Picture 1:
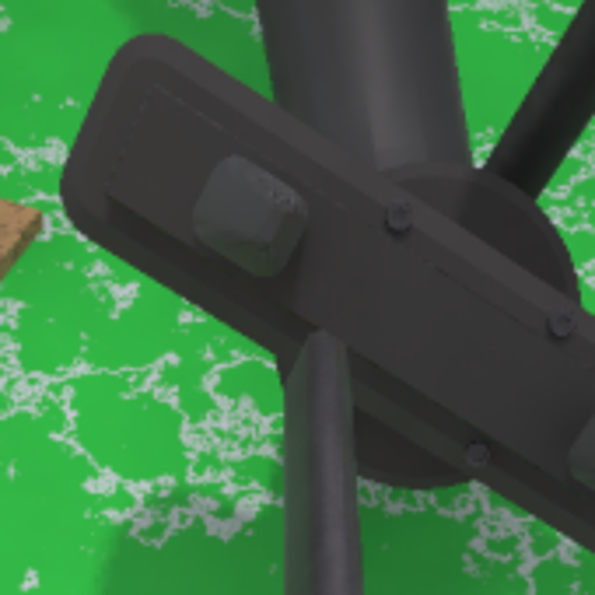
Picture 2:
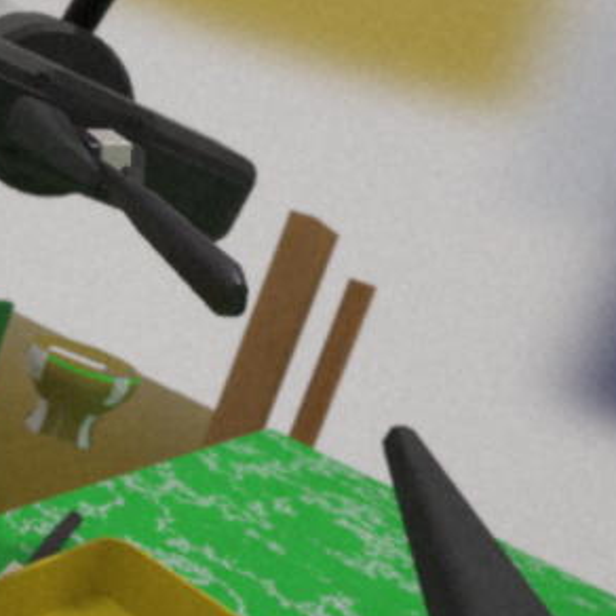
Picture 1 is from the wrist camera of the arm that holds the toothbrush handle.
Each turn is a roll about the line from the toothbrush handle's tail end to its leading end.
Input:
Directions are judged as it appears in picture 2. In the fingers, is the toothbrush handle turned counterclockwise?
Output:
yes
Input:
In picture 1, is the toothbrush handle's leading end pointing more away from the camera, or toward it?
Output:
away
